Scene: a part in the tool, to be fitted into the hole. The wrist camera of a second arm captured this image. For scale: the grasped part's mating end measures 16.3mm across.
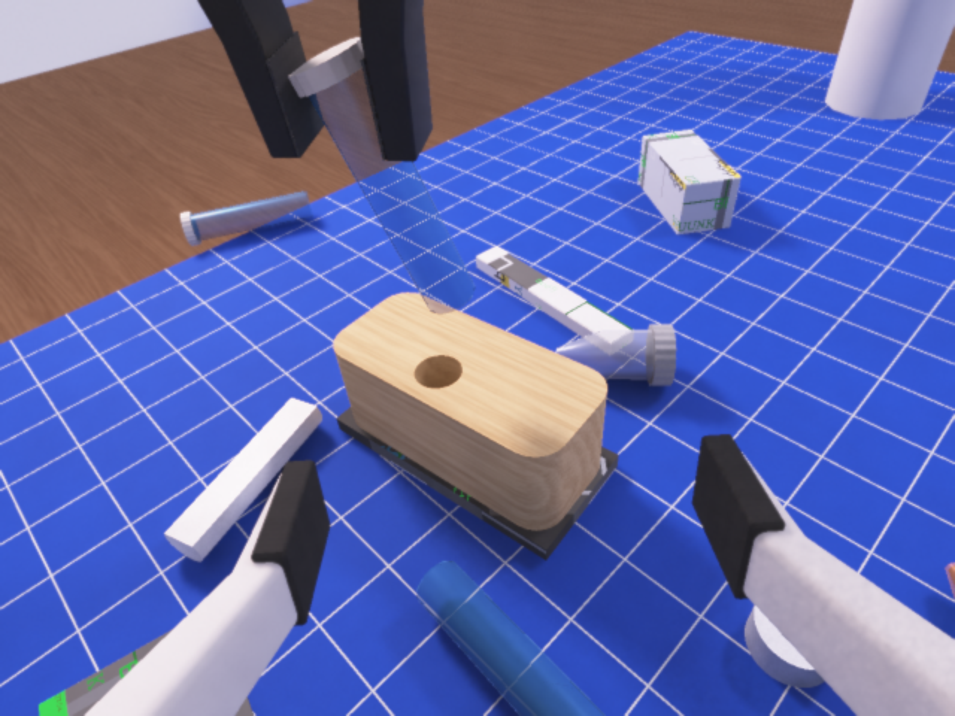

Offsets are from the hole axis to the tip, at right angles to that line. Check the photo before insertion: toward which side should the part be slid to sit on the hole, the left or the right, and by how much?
The left, 8.0 mm
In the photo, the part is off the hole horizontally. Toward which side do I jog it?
The left side
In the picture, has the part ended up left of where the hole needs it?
No
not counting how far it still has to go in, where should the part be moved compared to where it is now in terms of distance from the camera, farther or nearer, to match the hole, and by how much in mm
farther, 2.5 mm
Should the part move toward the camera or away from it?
away
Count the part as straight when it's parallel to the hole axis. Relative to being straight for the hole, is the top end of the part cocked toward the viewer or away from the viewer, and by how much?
Away from the viewer, 7°
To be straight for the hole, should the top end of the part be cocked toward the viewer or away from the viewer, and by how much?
Toward the viewer, 7°
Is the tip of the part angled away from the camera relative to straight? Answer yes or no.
no
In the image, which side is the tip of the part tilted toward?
Right
